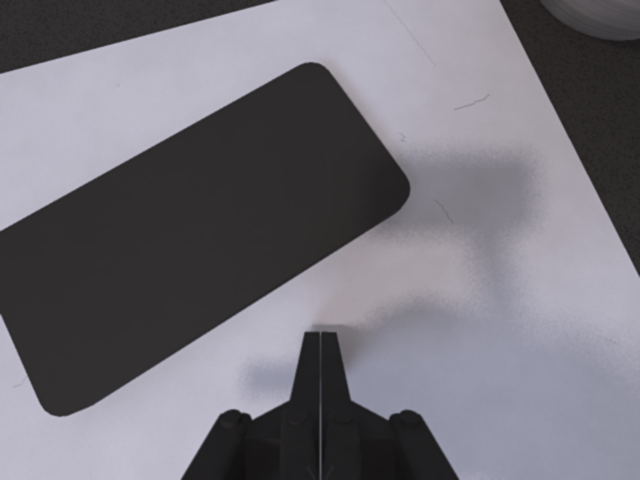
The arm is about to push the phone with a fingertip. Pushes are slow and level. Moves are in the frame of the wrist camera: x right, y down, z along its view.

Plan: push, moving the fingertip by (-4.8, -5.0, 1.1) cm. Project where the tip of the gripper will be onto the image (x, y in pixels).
(202, 225)

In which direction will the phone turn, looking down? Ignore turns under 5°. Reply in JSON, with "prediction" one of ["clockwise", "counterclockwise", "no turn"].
{"prediction": "no turn"}
